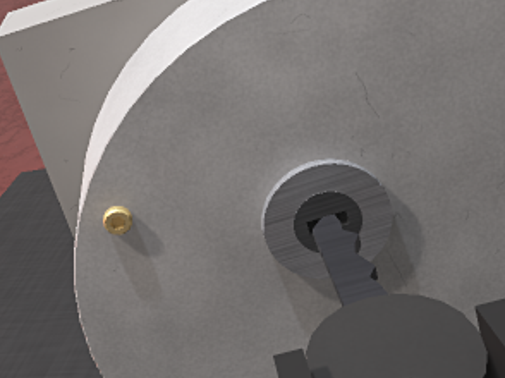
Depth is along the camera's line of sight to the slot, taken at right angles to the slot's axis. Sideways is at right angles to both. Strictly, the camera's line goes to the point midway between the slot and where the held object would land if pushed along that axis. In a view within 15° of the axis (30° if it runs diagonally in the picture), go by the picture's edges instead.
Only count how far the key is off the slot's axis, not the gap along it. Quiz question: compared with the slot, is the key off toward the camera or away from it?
Toward it
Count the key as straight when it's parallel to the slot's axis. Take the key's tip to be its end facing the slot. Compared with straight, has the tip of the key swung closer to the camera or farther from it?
closer
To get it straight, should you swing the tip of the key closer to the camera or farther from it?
farther
